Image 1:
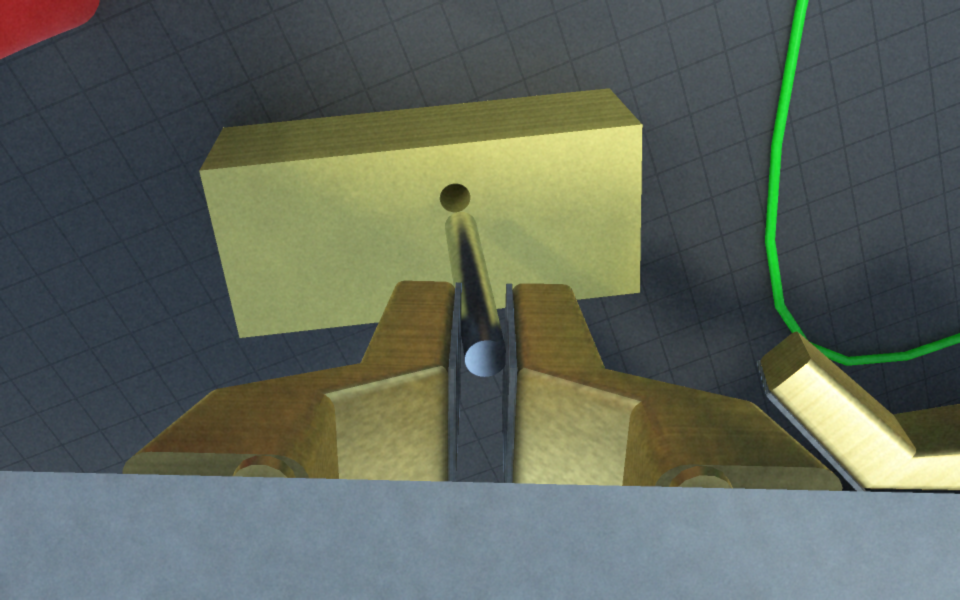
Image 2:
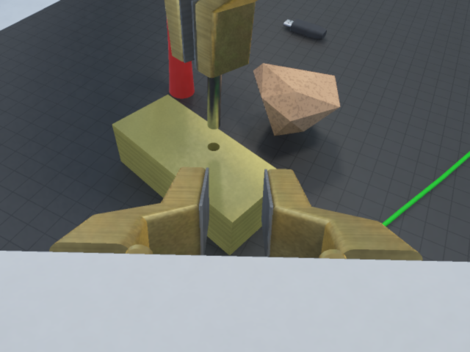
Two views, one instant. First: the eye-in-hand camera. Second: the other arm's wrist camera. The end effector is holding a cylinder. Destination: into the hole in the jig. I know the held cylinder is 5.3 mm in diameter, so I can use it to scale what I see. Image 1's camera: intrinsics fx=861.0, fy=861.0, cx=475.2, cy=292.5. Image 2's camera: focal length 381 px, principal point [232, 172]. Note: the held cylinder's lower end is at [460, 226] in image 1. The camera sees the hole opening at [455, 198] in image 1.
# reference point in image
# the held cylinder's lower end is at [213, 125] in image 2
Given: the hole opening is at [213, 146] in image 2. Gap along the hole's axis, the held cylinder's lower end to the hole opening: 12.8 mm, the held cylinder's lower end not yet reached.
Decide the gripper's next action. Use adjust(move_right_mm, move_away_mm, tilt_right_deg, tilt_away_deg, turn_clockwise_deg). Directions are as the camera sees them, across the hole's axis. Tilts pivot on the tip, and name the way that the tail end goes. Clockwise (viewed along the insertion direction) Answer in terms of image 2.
adjust(0.1, 0.0, 0, 0, 0)
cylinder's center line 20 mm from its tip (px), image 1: [471, 280]
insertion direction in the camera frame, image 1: [-0.09, -0.46, 0.88]
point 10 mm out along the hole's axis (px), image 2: [213, 130]
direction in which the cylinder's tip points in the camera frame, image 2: [-0.05, 0.67, 0.74]
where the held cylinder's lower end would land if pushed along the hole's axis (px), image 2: [213, 146]
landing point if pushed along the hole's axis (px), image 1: [455, 198]
